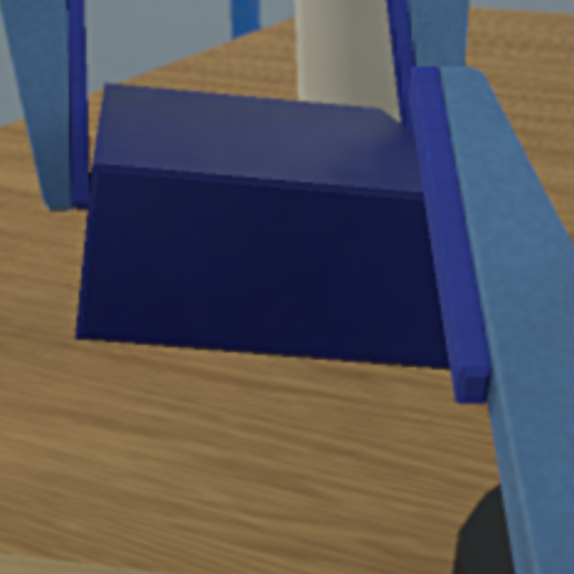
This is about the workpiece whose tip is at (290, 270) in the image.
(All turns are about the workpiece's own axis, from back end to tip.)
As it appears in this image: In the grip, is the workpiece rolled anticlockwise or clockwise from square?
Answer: clockwise
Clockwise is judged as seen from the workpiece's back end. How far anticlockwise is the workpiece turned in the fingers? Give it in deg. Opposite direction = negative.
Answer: +8
